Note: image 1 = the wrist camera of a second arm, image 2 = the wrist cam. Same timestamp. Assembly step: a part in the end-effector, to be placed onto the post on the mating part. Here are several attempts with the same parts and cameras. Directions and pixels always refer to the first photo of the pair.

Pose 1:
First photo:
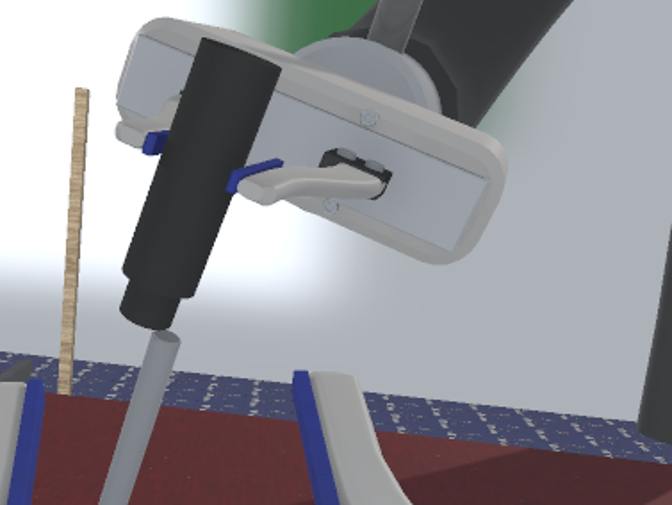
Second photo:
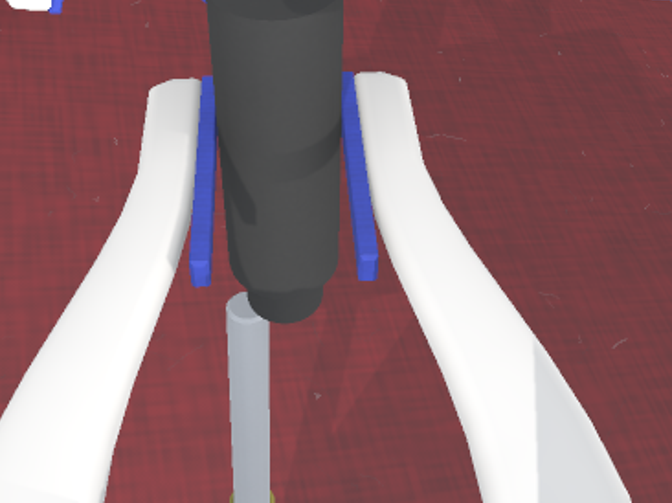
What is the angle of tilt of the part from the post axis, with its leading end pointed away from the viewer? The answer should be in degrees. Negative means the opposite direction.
-4

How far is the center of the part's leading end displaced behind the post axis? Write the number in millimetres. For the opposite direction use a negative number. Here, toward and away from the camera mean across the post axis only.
1
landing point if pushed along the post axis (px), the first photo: (142, 325)

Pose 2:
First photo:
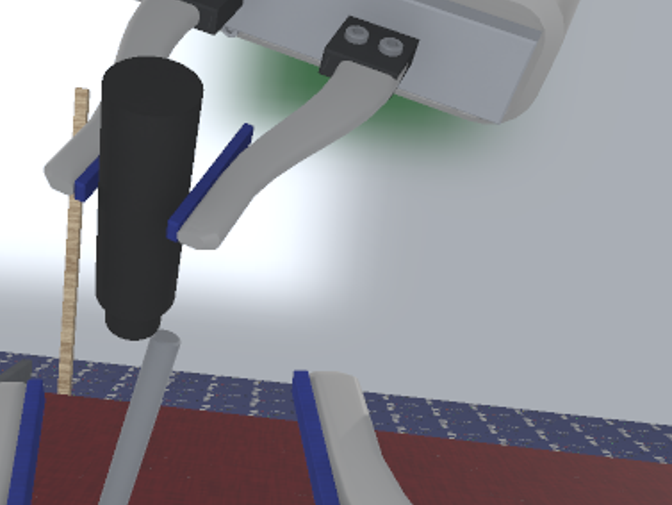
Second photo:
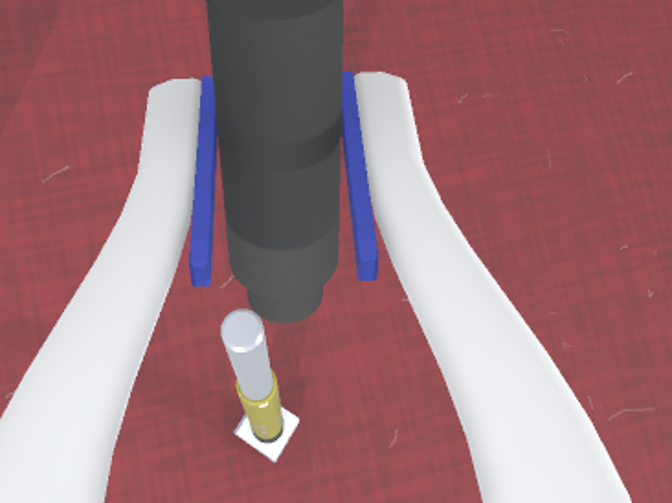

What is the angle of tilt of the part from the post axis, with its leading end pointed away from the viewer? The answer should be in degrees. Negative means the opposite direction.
24

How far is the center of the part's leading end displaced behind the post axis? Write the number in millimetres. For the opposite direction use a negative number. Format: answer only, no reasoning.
-3
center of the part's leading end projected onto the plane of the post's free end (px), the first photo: (129, 330)

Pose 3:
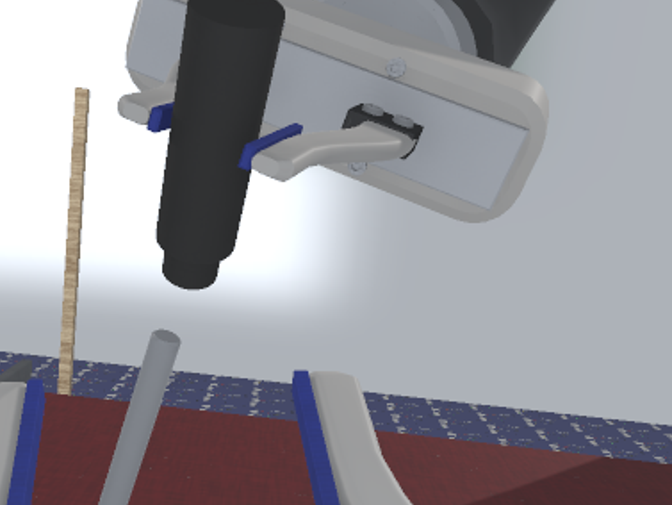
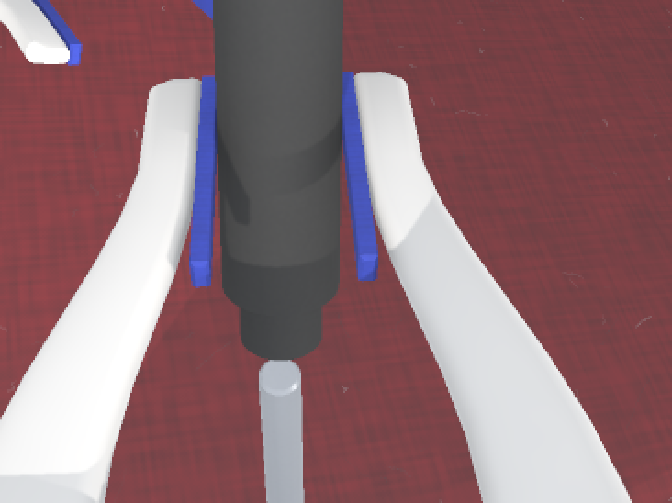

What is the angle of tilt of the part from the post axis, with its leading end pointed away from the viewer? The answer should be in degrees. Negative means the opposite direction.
17

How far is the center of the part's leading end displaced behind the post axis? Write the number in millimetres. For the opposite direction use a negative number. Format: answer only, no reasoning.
3
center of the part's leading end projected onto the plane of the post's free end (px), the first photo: (170, 330)

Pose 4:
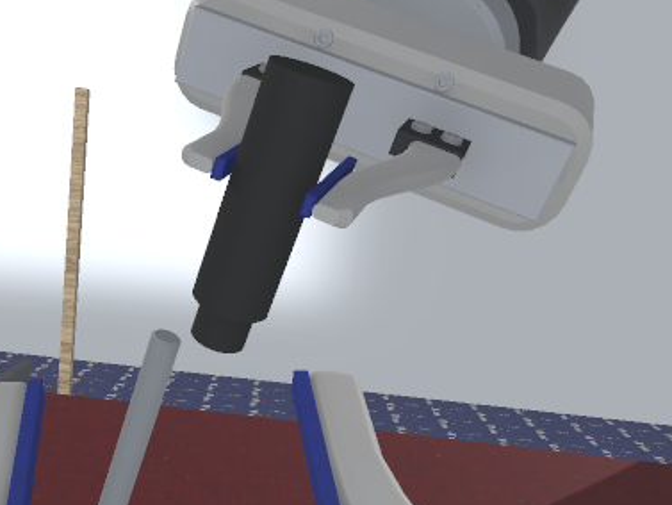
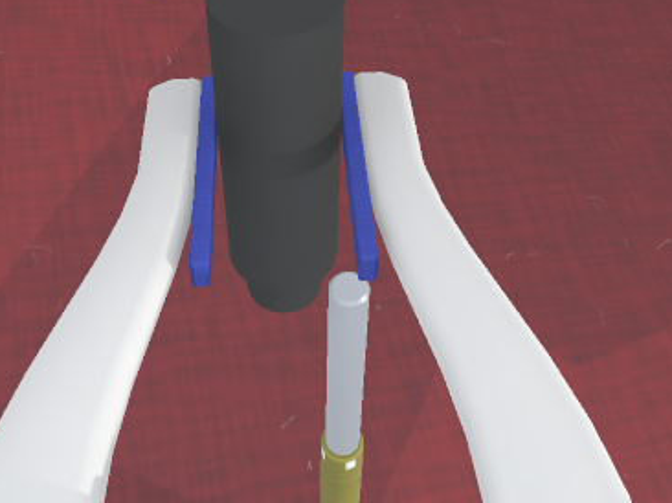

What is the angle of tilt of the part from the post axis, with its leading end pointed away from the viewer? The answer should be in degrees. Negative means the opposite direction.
0

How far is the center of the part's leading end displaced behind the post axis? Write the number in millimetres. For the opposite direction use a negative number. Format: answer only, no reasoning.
-1
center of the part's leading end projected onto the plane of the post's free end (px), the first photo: (211, 354)

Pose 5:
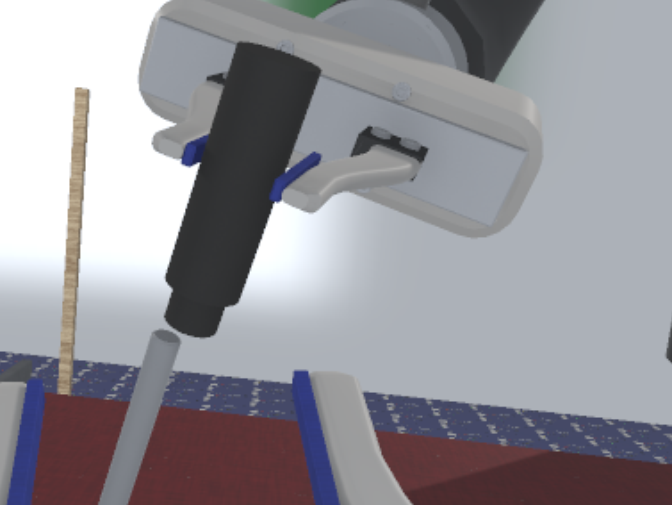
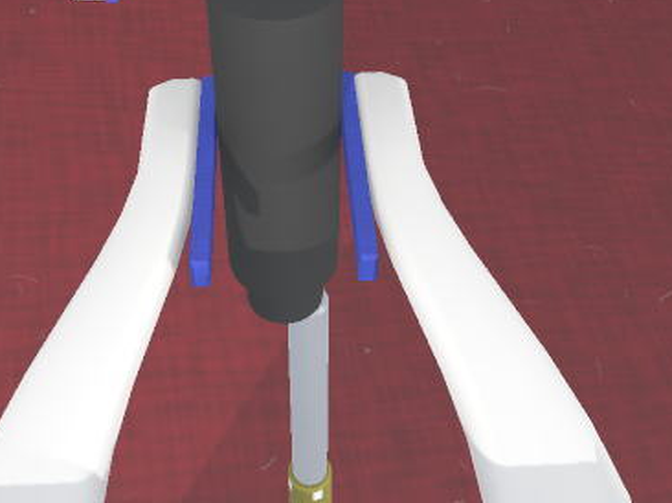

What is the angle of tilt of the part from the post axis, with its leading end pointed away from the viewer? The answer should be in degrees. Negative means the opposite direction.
0

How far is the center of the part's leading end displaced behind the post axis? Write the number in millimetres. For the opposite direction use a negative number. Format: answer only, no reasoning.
1
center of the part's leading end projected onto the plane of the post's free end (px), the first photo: (185, 339)
